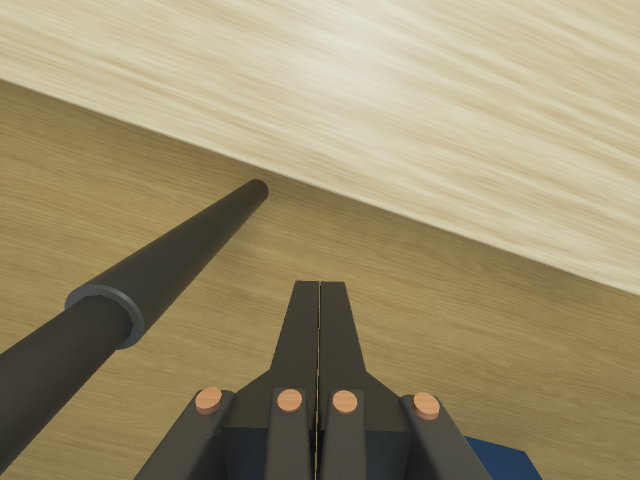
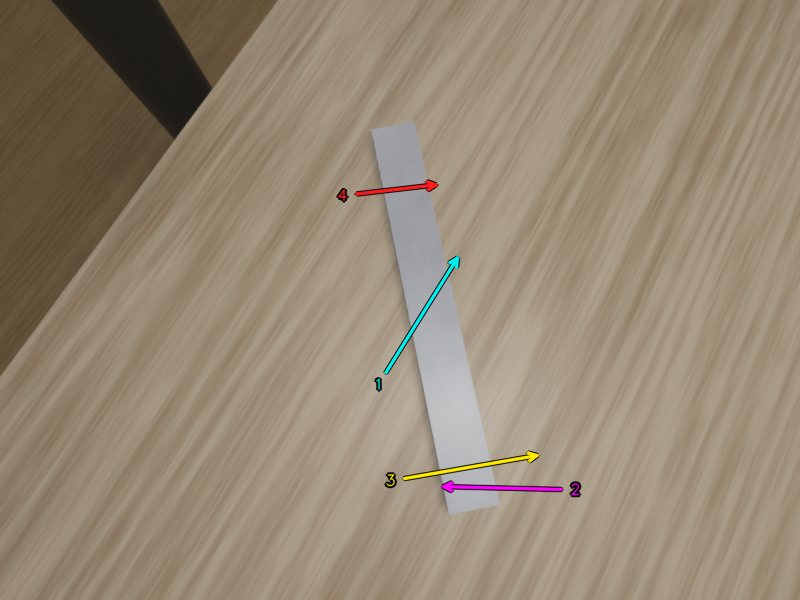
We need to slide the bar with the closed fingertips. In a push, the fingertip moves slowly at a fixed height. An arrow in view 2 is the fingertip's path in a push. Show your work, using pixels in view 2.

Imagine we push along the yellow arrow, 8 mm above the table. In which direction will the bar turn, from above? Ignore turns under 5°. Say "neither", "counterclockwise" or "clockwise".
Center of mass: (429, 302)
Path: (404, 478) to (536, 455)
Looking along the push, its line passes 113 mm right of the center of mass.
Pushing on the right turns it counterclockwise.
Answer: counterclockwise
